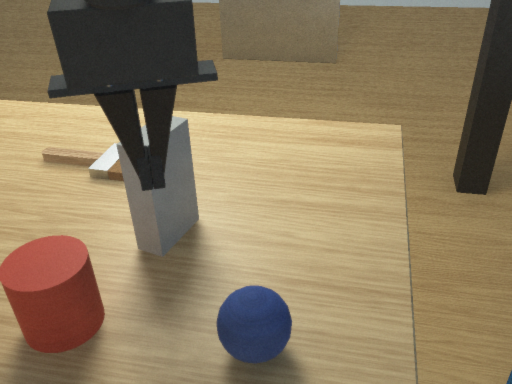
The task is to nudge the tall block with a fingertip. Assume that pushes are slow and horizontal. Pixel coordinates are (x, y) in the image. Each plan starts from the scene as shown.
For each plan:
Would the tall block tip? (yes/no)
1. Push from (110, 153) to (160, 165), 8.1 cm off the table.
yes
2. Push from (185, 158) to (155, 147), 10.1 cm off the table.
yes
